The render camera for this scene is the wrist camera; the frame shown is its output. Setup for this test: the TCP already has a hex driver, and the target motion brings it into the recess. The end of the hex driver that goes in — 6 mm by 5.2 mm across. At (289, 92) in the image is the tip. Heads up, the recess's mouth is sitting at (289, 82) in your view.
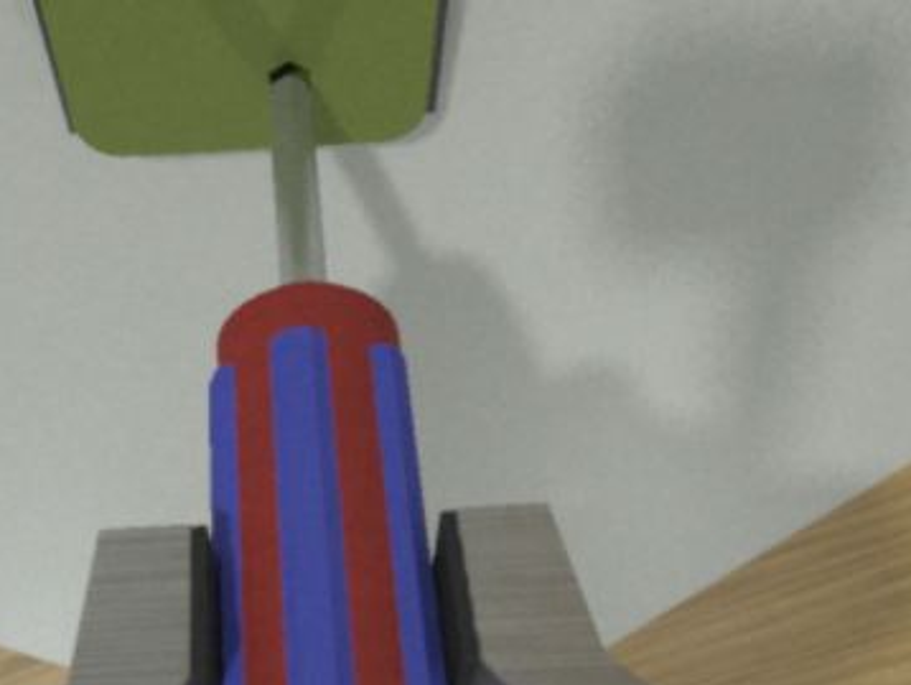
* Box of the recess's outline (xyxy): [268, 61, 310, 102]
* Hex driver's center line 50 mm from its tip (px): (311, 392)
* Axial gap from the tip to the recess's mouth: 1.8 mm
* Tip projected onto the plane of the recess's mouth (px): (288, 83)
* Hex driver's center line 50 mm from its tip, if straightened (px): (311, 391)
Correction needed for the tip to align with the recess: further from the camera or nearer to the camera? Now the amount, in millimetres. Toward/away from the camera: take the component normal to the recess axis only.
Nearer, 0.1 mm
